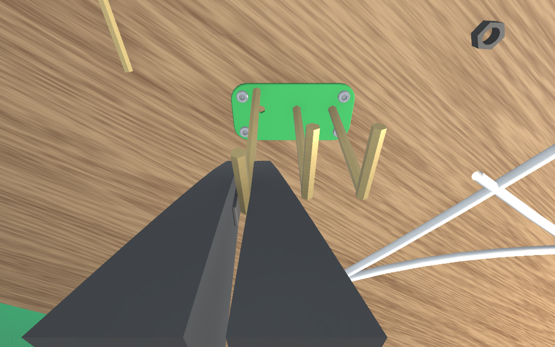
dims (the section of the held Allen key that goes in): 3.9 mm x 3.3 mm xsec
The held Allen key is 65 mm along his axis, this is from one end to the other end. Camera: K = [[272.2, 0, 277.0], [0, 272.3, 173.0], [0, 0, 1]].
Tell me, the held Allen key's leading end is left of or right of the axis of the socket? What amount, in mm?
left, 3.0 mm
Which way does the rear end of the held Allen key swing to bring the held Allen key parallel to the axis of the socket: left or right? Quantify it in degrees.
left, 2 deg
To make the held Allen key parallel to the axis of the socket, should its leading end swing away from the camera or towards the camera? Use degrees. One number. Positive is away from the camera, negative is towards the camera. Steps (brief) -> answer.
If it were straight, the held Allen key would be seen about 21° from end-on
It's seen about 32° from end-on
Its rear end leans 32 - 21 = 11° away from the camera, so its leading end points towards the camera
Answer: 11
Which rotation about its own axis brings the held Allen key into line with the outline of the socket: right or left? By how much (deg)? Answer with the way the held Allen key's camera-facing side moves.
Unclear from this view: probably between 13 deg left and 18 deg right. I'd look again from closer, or from another side.
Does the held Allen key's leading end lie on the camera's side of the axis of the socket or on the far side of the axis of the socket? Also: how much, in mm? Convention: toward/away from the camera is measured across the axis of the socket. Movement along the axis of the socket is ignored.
camera's side, 8.8 mm
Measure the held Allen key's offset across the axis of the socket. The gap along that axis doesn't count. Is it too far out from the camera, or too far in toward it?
Too far in toward the camera, 8.8 mm.
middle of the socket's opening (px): [260, 109]
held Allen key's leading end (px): [256, 90]
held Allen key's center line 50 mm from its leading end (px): [249, 173]
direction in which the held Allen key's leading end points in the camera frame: [0.00, -0.75, 0.66]
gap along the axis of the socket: 0.5 mm
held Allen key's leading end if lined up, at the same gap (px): [260, 109]
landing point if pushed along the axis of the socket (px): [256, 90]
